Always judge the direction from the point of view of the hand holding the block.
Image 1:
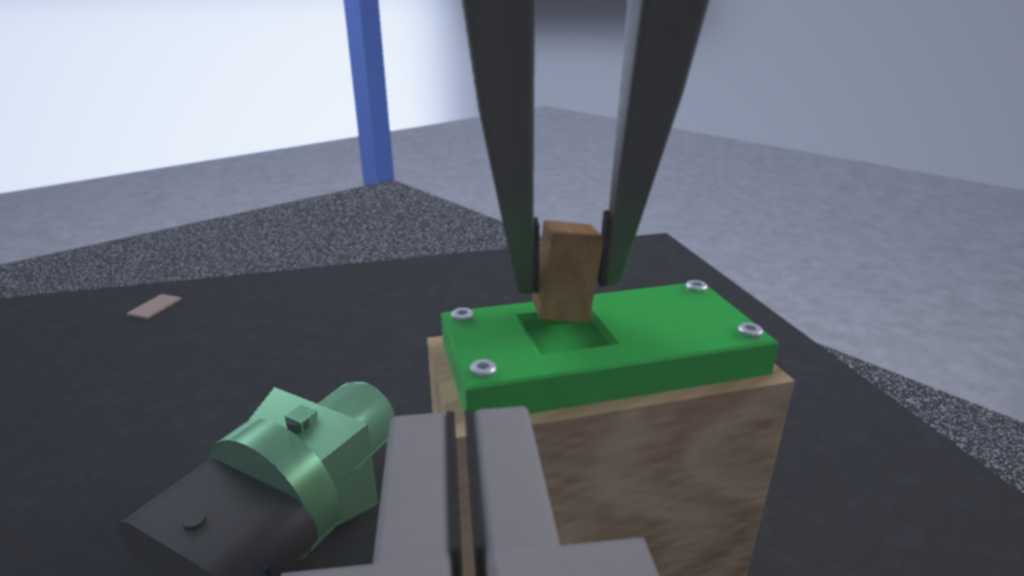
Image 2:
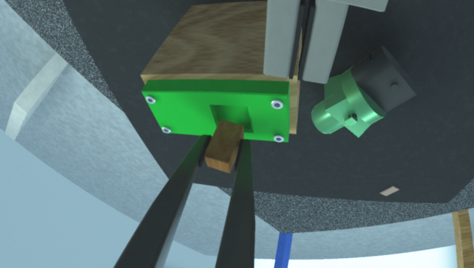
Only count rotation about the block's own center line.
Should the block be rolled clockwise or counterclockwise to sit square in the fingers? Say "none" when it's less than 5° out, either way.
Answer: none
